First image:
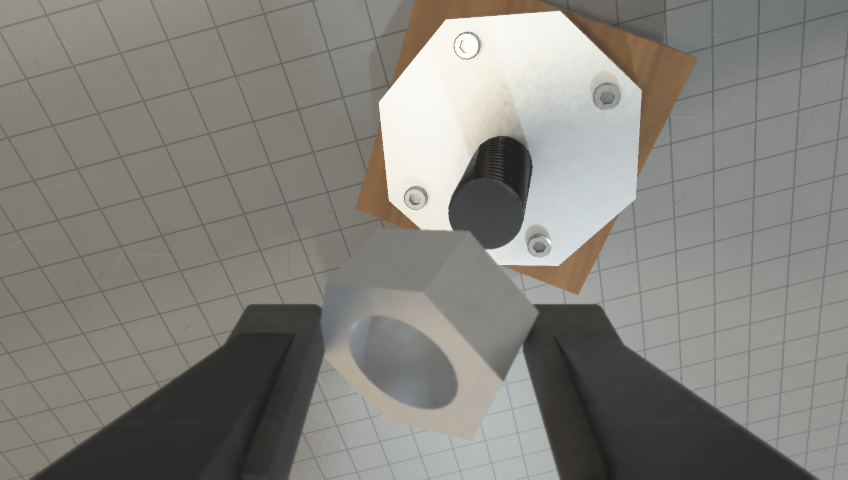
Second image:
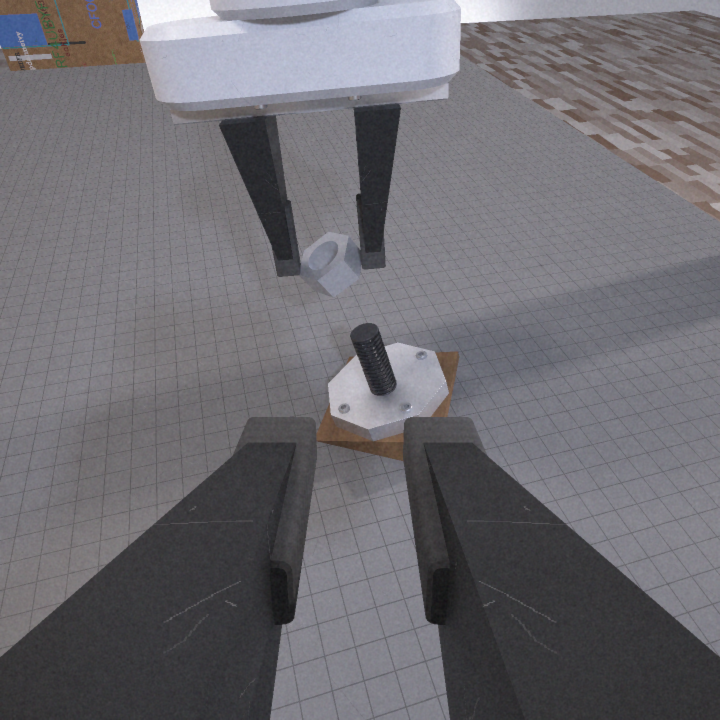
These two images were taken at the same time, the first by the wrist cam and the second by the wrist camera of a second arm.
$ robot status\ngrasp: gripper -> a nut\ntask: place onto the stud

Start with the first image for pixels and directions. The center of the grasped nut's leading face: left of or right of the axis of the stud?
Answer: left

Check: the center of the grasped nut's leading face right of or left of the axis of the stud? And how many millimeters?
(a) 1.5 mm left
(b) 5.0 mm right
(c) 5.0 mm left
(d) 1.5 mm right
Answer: a
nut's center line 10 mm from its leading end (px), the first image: (413, 346)

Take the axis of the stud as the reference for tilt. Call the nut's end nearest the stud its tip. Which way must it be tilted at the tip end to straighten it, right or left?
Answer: left

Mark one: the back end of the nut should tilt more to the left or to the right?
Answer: right
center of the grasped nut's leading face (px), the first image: (445, 301)
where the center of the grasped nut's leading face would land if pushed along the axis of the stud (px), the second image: (360, 332)
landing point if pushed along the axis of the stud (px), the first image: (476, 217)
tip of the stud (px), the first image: (485, 215)
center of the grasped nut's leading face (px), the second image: (339, 273)
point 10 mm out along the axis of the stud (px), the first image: (478, 233)
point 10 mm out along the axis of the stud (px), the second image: (358, 316)

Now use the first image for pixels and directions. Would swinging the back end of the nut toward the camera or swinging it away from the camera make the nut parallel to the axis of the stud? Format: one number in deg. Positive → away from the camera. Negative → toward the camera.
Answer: -18

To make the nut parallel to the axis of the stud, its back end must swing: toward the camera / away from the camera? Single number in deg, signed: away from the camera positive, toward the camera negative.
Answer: -18
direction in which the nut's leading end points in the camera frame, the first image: [0.46, -0.55, 0.70]
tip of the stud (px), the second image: (363, 331)

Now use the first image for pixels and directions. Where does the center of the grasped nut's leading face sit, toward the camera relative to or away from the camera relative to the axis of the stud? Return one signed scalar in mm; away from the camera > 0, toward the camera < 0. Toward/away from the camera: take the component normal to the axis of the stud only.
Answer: 0.9

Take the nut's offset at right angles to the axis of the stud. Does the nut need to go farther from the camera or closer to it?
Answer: Closer to the camera, by 0.9 mm.

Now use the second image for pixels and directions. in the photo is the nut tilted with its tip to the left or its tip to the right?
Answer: right

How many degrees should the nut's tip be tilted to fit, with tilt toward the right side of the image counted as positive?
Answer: -18°

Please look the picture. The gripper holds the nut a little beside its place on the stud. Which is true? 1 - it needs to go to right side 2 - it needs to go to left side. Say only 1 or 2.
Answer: 1
